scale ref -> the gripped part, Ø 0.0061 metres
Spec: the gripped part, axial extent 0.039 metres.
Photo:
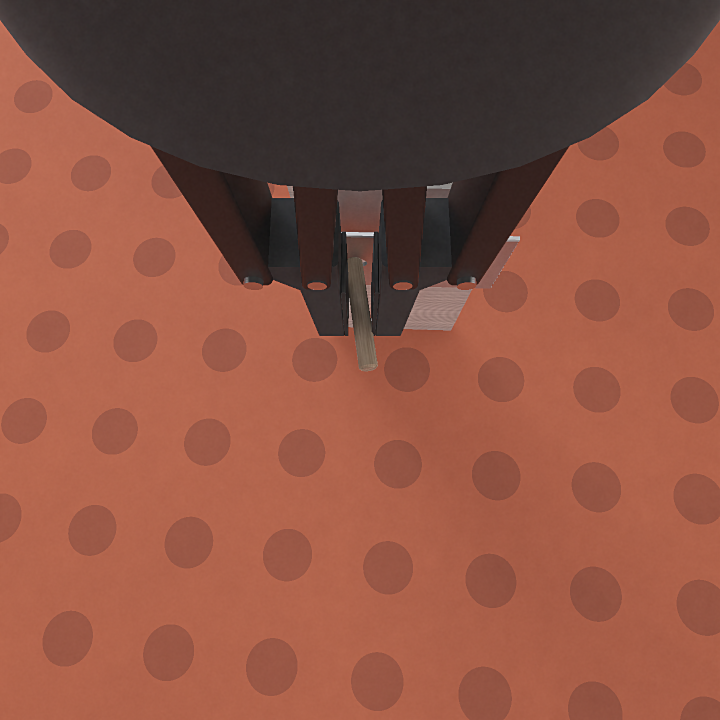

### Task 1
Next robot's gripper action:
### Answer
Tilt the gripped part's back end 10° left and 3° away from the camera, pivoting on its leading end. Shift the gripped part 2 mm right and 3 mm away from the camera. Then push it straight in.
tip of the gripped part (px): [353, 260]
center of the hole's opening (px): [357, 262]
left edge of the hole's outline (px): [348, 262]
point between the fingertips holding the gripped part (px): [359, 310]
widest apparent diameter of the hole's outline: 19 px
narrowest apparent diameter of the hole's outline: 8 px
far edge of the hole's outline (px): [357, 266]
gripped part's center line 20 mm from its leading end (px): [360, 314]
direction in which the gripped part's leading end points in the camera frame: [-0.13, -0.95, 0.28]
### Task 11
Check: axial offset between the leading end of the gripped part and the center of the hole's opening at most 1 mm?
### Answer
yes
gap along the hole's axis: 1 mm
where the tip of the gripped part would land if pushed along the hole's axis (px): [353, 258]
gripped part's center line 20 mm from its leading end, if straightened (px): [350, 316]
